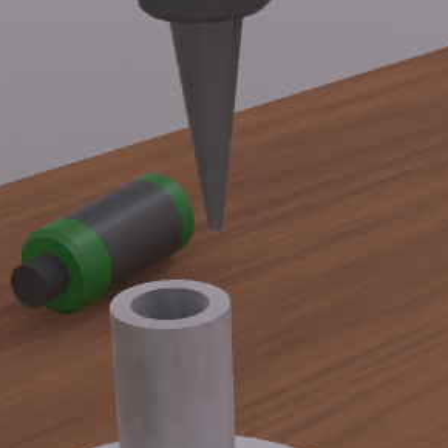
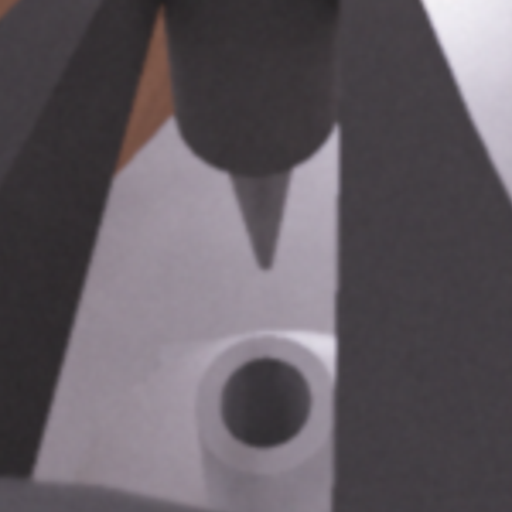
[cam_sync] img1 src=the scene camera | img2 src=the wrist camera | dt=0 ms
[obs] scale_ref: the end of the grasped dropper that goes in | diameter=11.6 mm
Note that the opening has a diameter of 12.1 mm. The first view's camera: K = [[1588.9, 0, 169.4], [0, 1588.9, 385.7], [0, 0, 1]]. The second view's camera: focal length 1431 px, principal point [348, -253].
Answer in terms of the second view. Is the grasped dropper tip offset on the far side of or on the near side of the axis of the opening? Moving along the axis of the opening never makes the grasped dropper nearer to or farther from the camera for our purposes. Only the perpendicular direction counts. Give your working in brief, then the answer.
The second view: bottom at [265, 263], opening at [265, 401]
The first view: bottom at [215, 228], opening at [170, 303]
Let g be the gap along the axis, d the offset away from the second view's camera, and s the offset to the right in the second view
s ≈ 1.1 mm
In the second view it looks 17.2 mm out along the axis: 0.45 g + 0.89 d - 0.01 s = 17.2
In the first view it looks 11.6 mm out along the axis: 0.91 g + 0.37 d - 0.17 s = 11.6
Solving: g = 6.4 mm, d = 16.1 mm
Final answer: far side
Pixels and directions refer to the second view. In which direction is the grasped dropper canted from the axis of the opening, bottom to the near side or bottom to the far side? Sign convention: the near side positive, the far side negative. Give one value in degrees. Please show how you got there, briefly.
If it were straight, the grasped dropper would be seen about 32° from end-on
It's seen about 29° from end-on
Its back end leans 32 - 29 = 3° to the near side, so its bottom points to the far side
Final answer: -3
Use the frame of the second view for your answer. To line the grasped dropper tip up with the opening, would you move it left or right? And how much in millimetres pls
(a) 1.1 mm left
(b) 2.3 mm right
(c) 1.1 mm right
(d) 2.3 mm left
a
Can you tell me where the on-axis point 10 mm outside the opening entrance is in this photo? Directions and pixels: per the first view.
[166, 242]
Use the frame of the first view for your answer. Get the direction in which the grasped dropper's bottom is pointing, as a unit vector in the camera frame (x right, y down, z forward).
[0.06, 0.87, 0.48]
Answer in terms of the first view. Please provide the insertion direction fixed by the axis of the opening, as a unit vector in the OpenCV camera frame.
[0.05, 0.89, 0.45]
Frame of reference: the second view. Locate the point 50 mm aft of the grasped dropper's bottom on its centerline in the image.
[253, 35]
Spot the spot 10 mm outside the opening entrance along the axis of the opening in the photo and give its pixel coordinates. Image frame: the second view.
[263, 362]
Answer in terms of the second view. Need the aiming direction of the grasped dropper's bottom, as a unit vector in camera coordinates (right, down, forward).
[-0.01, 0.75, 0.66]
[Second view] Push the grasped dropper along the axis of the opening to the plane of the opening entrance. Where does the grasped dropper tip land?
[266, 288]
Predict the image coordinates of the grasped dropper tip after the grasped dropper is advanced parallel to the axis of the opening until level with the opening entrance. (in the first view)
[217, 265]
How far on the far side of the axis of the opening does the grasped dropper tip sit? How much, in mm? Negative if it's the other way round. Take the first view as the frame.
14.1
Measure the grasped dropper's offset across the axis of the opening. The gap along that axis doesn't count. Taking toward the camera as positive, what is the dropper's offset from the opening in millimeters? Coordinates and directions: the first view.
-14.1 mm
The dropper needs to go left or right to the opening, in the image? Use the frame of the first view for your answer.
Left
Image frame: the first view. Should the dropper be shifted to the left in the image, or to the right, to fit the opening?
It should be shifted to the left.
